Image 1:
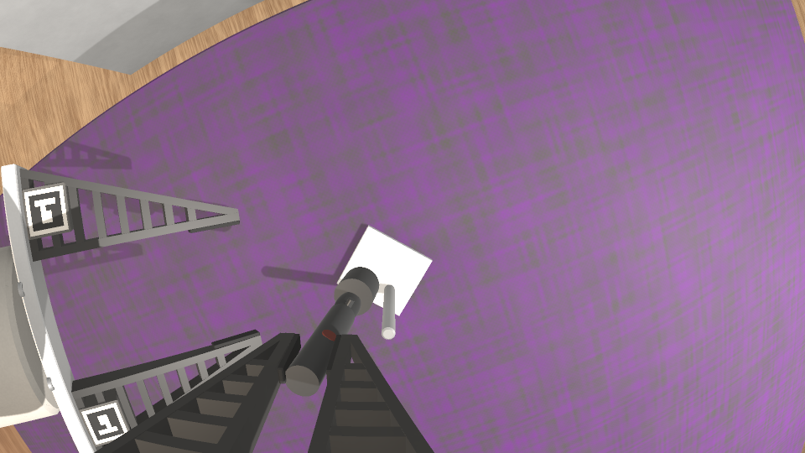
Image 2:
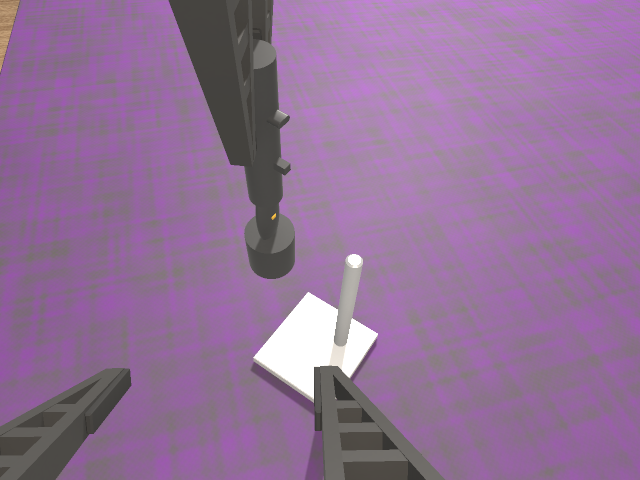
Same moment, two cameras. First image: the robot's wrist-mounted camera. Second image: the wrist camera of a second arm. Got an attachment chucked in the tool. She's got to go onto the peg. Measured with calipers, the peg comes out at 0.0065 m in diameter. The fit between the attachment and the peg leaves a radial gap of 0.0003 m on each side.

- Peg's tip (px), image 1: (388, 334)
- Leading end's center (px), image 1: (361, 284)
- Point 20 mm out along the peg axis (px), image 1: (387, 354)
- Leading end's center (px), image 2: (272, 259)
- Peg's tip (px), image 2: (354, 259)
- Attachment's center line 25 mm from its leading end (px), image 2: (267, 215)
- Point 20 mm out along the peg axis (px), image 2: (360, 223)
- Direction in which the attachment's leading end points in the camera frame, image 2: [-0.04, 0.54, 0.84]
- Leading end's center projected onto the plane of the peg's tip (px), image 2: (273, 276)
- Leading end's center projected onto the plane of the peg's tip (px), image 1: (363, 276)
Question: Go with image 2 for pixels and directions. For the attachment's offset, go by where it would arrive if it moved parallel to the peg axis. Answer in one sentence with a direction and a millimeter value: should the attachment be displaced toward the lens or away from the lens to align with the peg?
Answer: It should be displaced 10.0 mm away from the lens.
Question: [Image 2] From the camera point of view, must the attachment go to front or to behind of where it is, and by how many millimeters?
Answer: To behind, 10.0 mm
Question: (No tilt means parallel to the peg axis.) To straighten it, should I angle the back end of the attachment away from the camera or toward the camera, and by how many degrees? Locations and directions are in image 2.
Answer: Away from the camera, 7 degrees
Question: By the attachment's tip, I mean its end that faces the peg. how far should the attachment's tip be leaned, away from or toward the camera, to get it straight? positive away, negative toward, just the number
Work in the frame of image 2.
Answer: -7°
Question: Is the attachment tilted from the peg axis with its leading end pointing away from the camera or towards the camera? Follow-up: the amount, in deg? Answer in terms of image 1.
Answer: 1 degree towards
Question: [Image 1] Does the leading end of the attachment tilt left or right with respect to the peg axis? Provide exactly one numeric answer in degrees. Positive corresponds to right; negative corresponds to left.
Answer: 7
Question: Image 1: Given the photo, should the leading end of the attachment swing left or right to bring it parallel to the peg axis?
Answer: Left
